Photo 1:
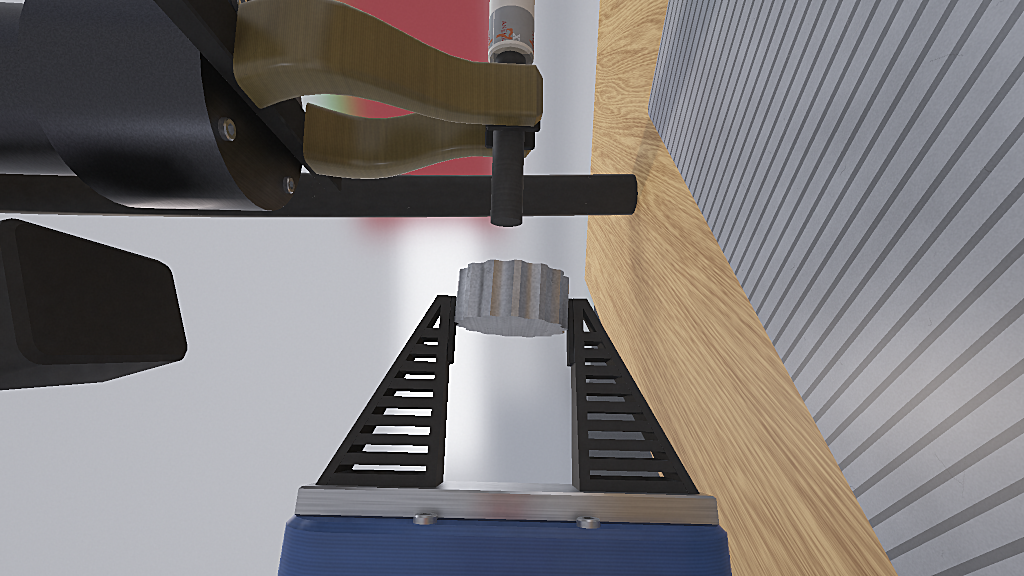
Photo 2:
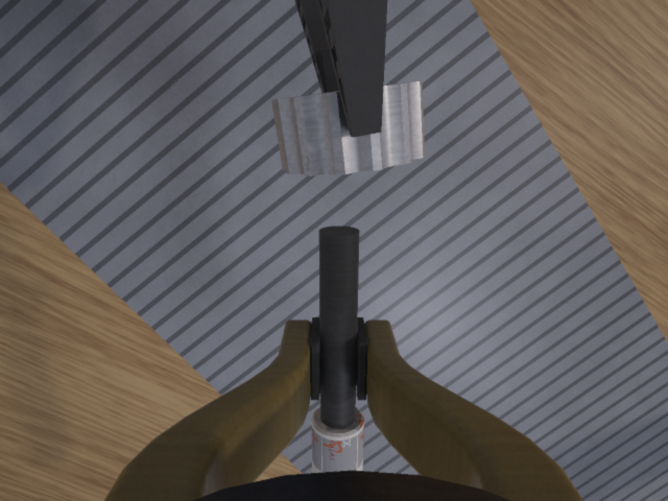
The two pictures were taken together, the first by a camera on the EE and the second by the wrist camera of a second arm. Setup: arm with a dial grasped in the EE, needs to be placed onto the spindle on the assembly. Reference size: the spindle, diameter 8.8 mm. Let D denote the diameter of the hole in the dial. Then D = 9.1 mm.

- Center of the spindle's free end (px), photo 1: [506, 222]
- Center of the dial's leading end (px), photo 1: [513, 277]
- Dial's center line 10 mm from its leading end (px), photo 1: [511, 313]
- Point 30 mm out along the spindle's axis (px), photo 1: [503, 333]
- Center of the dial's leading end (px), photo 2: [353, 160]
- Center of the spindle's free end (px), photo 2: [339, 230]
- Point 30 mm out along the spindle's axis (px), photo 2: [340, 81]
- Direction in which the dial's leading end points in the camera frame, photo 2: [0.12, 0.93, 0.36]
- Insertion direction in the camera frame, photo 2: [0.00, 0.95, 0.31]
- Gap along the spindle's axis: 14.6 mm
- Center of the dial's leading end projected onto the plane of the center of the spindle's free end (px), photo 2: [352, 227]
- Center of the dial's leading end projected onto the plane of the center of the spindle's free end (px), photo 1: [515, 225]

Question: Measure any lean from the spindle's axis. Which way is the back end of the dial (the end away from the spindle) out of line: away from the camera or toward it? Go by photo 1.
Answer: Toward it

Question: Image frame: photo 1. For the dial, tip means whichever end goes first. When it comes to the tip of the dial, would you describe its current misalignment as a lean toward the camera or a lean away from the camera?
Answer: Away

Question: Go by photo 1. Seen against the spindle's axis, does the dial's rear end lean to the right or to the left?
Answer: Left

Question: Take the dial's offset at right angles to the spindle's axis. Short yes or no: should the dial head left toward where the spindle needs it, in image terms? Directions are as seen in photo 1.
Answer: Yes

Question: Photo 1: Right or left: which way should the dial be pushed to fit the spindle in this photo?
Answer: It should be pushed to the left.

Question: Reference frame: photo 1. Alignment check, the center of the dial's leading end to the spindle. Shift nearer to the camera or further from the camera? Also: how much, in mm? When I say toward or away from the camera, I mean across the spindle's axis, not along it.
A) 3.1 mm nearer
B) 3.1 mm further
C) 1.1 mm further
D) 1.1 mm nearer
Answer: A
